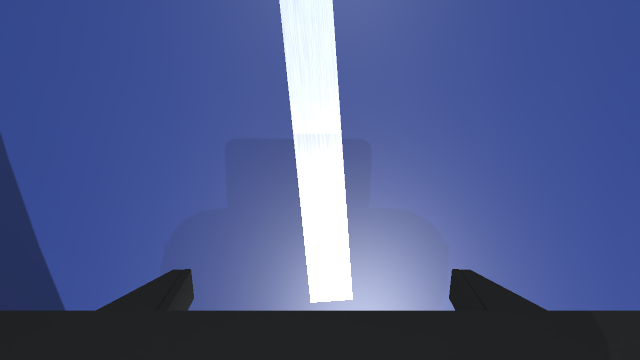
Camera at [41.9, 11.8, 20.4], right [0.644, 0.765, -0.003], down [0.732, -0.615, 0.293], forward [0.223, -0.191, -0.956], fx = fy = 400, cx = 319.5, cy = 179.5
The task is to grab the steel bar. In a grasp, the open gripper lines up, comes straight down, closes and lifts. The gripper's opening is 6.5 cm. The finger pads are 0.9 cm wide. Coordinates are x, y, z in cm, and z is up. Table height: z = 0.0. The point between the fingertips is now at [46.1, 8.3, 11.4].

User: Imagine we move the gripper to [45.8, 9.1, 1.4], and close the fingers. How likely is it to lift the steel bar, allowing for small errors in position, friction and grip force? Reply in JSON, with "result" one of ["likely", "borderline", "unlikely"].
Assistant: {"result": "likely"}

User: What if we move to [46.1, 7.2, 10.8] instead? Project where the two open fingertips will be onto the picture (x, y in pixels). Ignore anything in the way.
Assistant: [172, 292] and [409, 292]

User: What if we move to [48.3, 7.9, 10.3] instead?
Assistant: [248, 321] and [468, 321]
